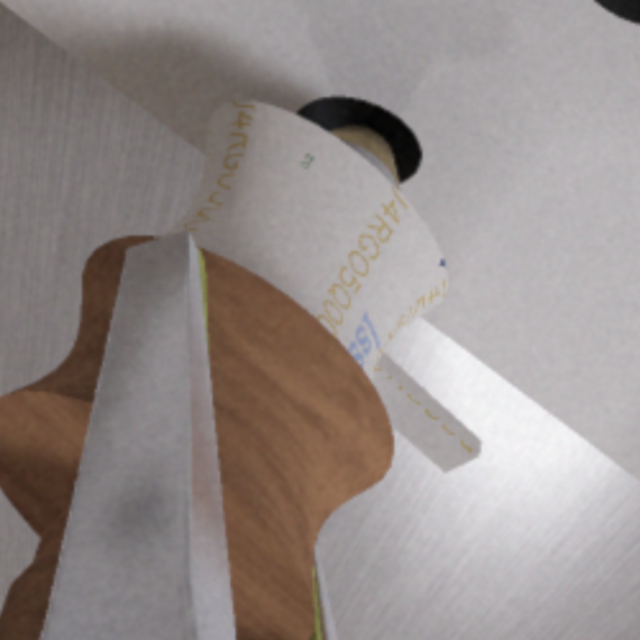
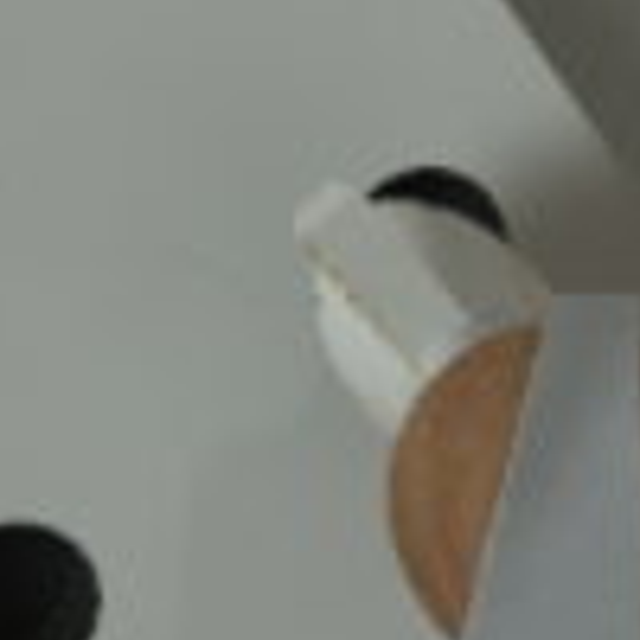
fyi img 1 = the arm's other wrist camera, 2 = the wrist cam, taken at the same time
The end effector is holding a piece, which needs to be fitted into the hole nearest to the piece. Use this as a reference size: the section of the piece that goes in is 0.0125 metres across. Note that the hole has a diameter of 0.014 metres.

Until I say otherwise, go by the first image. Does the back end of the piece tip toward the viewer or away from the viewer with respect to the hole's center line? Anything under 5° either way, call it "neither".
Toward
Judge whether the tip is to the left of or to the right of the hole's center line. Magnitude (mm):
Right, 0.7 mm
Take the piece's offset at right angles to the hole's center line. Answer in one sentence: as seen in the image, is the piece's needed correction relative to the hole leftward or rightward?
Its needed correction is leftward.
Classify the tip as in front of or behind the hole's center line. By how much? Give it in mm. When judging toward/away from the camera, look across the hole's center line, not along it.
In front, 2.6 mm
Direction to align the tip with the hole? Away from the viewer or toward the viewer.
Away
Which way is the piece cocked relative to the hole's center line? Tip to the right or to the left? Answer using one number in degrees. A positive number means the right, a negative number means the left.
5
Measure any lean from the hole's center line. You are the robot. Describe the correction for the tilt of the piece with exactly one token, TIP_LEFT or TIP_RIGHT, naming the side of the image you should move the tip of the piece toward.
TIP_LEFT
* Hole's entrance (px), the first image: (356, 143)
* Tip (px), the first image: (359, 154)
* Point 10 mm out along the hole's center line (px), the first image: (326, 217)
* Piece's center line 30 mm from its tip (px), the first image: (248, 349)
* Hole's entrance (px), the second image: (423, 255)
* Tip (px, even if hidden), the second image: (415, 293)
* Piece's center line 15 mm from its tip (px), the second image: (487, 388)
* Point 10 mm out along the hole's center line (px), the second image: (471, 287)
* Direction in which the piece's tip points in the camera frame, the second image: [-0.44, -0.40, 0.81]
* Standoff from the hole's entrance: 3.2 mm
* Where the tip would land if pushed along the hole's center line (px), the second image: (401, 282)
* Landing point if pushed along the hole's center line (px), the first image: (368, 130)
